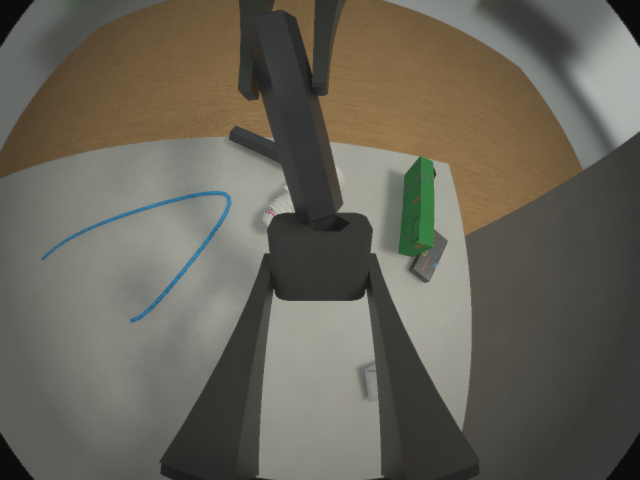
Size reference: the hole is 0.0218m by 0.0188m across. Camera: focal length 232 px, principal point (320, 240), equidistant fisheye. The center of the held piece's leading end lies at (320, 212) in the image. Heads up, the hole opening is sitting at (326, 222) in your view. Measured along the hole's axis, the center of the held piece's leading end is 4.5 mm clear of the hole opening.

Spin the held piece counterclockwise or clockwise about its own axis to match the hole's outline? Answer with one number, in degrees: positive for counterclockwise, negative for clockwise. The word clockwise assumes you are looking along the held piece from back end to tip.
-8

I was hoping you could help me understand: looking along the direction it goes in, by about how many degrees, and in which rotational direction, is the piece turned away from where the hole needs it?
8° counterclockwise

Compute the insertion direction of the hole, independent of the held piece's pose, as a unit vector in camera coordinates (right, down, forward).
[0.00, 0.90, 0.45]

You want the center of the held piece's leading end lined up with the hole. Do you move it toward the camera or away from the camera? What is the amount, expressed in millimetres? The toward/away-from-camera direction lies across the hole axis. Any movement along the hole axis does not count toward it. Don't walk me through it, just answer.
toward, 1.0 mm

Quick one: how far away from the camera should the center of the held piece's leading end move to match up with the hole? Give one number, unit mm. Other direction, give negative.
-1.0

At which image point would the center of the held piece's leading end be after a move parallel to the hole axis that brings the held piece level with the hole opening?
(320, 221)

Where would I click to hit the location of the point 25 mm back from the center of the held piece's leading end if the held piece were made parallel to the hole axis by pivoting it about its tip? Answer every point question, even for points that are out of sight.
(320, 155)

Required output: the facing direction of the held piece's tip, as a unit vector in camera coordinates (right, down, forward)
[0.23, 0.86, 0.46]

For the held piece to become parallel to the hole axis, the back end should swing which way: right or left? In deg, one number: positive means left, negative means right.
-14

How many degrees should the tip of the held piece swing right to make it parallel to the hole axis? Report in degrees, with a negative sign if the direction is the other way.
-14

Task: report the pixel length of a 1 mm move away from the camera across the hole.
0.9

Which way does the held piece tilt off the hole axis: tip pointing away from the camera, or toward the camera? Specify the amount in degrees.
away, 2 deg

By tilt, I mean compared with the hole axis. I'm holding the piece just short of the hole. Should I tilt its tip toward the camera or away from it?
Toward the camera.

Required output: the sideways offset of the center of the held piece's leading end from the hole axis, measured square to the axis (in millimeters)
2.7 mm
